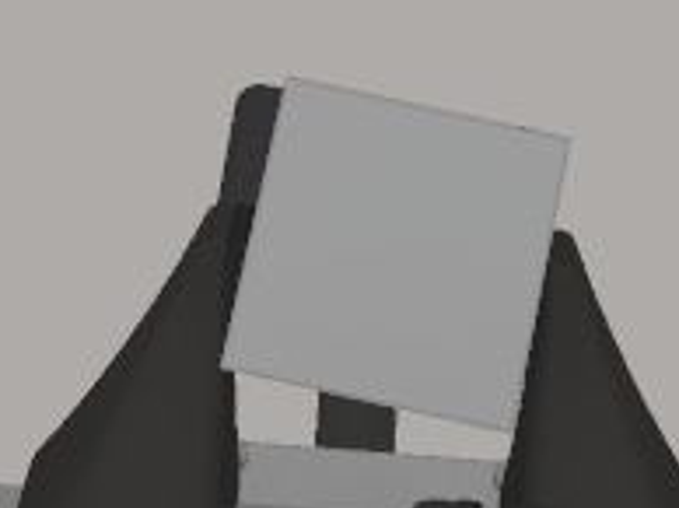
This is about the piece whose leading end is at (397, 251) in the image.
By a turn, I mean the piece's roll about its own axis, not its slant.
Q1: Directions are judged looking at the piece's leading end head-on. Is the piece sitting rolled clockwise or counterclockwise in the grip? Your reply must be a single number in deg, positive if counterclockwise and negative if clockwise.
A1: -8
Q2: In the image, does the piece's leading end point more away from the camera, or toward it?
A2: toward
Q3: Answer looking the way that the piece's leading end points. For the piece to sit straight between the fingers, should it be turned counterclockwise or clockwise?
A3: clockwise
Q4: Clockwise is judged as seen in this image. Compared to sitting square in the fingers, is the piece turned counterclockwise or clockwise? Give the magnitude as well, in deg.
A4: 8° clockwise
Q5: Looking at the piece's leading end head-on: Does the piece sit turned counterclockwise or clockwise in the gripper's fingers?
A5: clockwise
